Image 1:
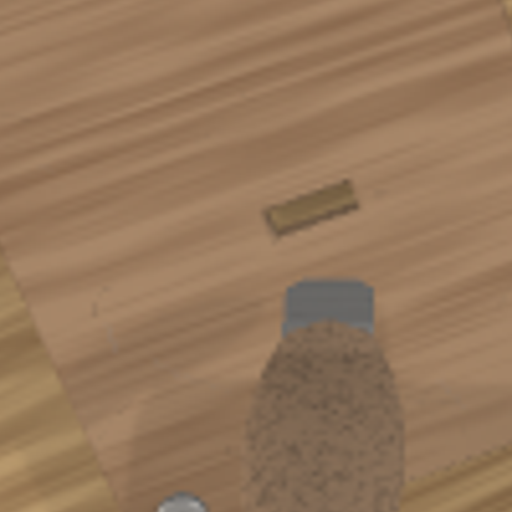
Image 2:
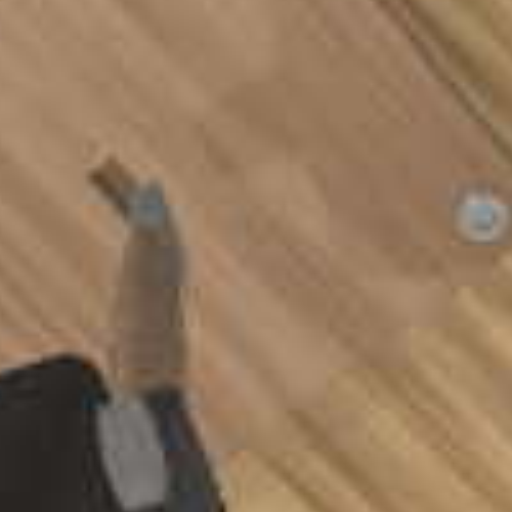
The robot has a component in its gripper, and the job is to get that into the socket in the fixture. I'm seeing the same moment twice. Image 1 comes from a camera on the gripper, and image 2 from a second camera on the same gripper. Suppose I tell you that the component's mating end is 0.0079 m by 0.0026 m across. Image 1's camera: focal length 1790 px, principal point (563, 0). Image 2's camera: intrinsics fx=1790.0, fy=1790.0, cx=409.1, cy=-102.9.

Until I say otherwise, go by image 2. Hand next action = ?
Tilt the component's tail end 2.2° left, pivoting on its leading end. Turn it 20.3° counterclockwise, as seen from its tail end. Shift the component 2.9 mm left and 3.3 mm to the far side. Then guide it straight in.

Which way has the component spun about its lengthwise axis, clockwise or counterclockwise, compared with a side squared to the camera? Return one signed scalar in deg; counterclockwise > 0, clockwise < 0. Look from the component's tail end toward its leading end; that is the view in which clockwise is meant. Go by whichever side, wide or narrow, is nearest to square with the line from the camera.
22.8

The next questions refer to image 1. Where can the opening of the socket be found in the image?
(312, 212)

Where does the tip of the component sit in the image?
(330, 287)

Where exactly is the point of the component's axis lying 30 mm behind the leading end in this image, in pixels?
(323, 461)

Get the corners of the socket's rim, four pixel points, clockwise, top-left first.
(264, 213), (348, 183), (359, 211), (276, 241)

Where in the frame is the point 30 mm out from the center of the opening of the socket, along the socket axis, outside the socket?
(320, 356)

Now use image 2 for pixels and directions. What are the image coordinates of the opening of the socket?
(129, 199)

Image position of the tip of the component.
(159, 207)

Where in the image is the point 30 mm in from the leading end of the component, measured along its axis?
(148, 385)

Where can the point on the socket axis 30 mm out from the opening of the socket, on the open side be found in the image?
(100, 352)

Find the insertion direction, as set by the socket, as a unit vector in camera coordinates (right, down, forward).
[-0.07, -0.25, 0.97]

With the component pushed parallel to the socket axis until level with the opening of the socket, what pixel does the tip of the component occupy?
(164, 172)

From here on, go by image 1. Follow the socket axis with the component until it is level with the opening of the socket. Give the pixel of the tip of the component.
(328, 252)

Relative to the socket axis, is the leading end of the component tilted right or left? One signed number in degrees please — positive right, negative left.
2.8
